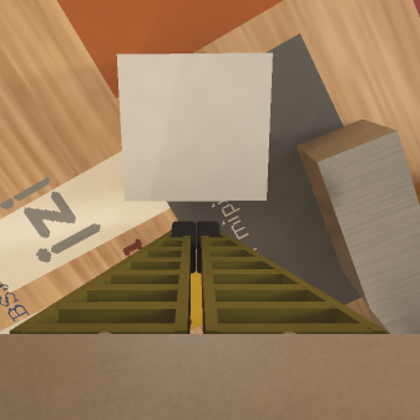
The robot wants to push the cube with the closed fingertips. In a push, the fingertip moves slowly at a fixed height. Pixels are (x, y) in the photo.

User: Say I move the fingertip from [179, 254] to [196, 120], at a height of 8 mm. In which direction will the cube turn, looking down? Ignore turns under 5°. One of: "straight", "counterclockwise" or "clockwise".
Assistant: straight
